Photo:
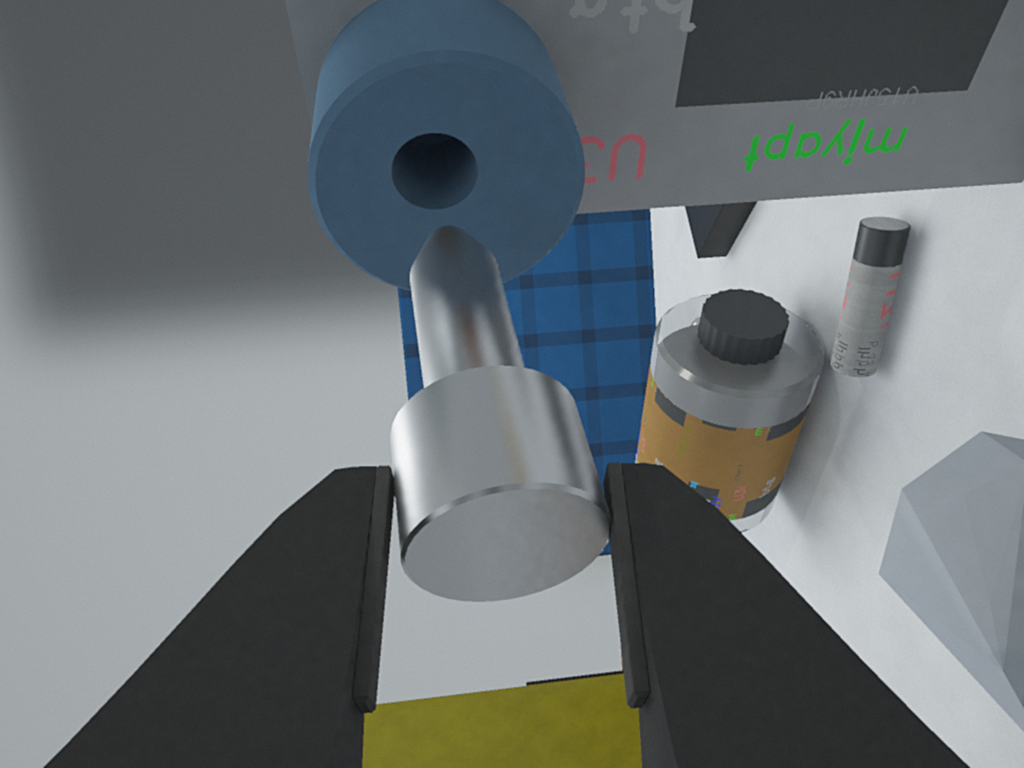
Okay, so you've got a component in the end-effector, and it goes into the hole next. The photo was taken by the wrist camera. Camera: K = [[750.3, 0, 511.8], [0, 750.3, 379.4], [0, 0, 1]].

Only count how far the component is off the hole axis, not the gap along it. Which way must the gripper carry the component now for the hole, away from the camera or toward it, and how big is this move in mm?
Toward the camera, 8.5 mm.
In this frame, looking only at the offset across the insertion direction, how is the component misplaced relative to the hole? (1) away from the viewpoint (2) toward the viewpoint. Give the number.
1
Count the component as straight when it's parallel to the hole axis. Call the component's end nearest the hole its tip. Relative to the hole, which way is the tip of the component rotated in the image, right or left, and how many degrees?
Left, 3 degrees
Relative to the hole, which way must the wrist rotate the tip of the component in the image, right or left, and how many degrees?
Right, 3 degrees
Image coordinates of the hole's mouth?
[435, 172]
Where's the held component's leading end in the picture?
[448, 244]
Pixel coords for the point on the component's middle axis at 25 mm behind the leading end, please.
[468, 343]
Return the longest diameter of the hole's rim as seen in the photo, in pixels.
87 px
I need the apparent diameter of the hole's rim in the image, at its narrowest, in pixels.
76 px
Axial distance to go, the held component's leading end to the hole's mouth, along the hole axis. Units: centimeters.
0.91 cm
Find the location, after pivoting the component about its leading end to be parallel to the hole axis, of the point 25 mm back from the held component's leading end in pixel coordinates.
[458, 344]
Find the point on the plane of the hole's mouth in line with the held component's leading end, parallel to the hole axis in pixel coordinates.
[445, 213]
